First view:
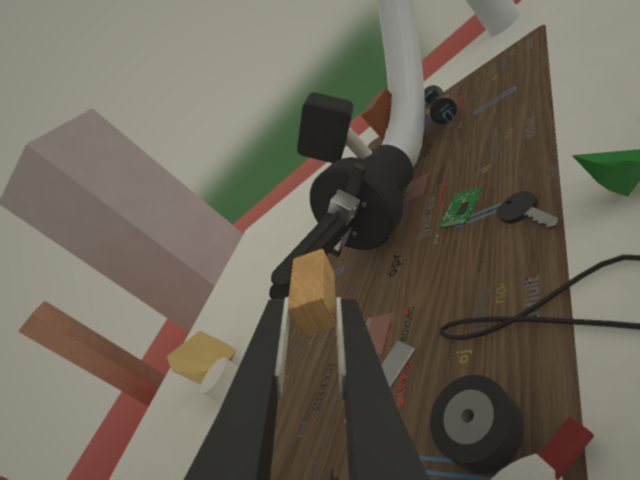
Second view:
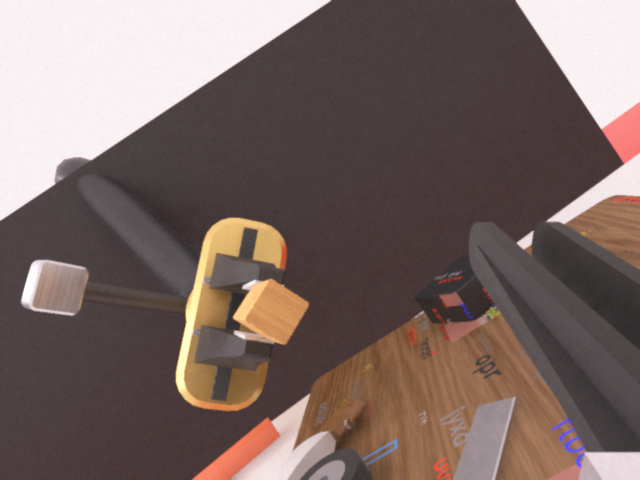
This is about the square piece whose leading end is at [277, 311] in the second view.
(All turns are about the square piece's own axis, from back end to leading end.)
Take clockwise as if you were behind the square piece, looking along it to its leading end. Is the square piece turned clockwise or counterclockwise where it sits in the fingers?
Counterclockwise

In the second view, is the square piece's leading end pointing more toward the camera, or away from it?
Toward

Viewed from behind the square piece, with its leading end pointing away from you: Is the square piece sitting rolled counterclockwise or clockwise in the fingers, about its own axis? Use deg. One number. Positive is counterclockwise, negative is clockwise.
+22

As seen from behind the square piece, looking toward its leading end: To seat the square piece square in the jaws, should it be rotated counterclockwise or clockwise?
Clockwise

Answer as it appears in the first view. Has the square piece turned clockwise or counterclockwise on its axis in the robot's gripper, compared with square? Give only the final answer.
Counterclockwise
